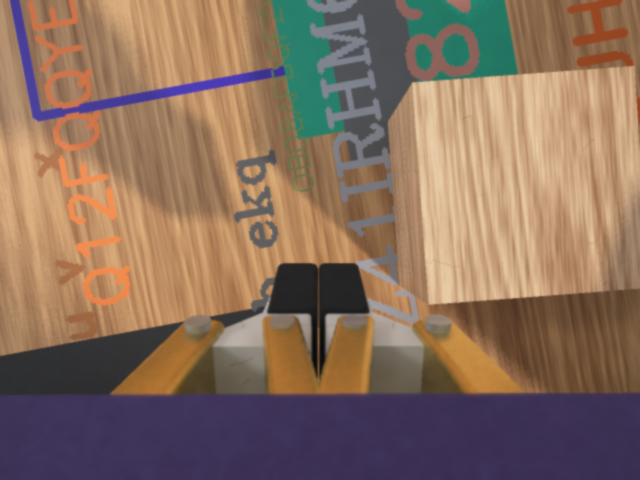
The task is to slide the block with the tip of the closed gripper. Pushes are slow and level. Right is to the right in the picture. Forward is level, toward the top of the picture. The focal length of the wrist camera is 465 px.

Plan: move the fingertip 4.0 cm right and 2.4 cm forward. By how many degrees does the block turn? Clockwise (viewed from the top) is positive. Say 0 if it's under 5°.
0

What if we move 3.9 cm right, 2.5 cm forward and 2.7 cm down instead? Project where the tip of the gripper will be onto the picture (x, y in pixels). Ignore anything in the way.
(439, 214)

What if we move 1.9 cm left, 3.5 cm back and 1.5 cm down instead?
(252, 416)
